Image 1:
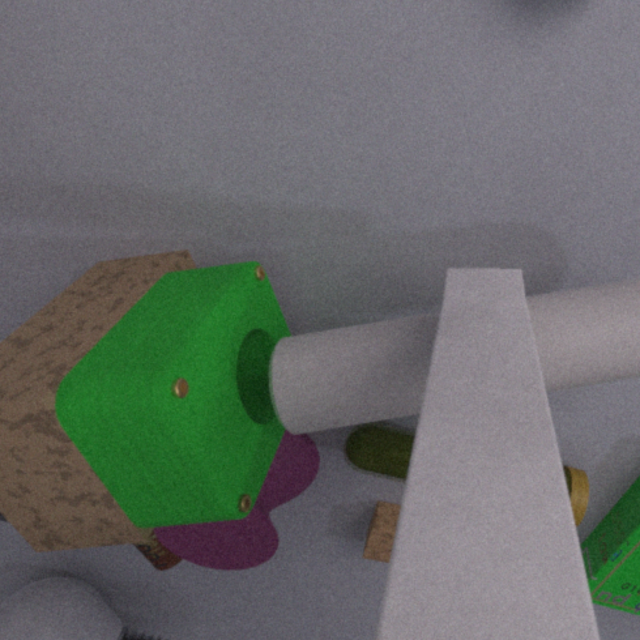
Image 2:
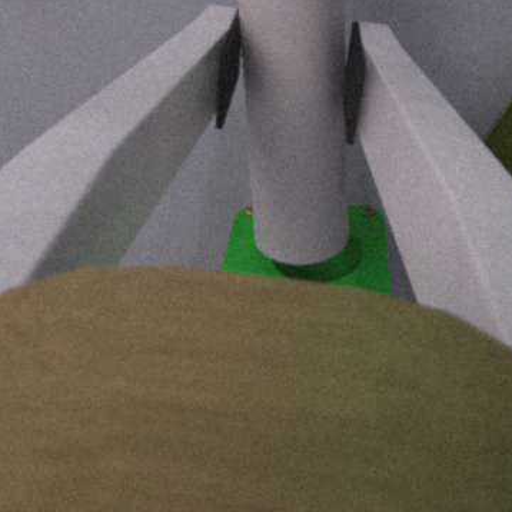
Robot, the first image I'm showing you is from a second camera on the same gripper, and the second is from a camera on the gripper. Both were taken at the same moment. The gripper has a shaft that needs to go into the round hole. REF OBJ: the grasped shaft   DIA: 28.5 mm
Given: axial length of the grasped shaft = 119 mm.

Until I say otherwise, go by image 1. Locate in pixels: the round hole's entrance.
(261, 375)

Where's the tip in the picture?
(286, 386)

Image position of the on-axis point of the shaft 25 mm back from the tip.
(370, 372)

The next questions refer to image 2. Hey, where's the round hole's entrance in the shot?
(316, 251)

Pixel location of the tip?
(301, 240)

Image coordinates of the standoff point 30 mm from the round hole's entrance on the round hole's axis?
(312, 173)

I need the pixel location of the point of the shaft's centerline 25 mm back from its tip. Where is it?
(298, 167)

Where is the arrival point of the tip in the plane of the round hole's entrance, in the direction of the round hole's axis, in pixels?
(303, 274)

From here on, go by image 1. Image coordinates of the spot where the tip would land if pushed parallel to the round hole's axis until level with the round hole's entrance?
(244, 390)

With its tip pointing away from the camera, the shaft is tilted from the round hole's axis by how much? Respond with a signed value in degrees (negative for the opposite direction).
-4

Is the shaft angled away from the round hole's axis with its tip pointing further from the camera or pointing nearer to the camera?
nearer

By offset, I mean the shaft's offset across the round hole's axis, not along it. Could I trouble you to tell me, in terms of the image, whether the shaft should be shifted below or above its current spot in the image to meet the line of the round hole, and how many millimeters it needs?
Above, 4.0 mm

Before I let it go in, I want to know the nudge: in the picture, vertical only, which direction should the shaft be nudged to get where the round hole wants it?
Up

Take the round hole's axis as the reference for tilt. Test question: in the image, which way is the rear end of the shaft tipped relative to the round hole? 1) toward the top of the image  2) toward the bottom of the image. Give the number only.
1

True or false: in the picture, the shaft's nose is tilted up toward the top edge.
False

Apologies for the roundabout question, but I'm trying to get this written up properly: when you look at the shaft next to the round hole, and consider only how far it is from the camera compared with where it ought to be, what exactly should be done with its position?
Move it farther from the camera

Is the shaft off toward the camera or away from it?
toward

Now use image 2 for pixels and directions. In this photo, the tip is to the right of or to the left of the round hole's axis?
left
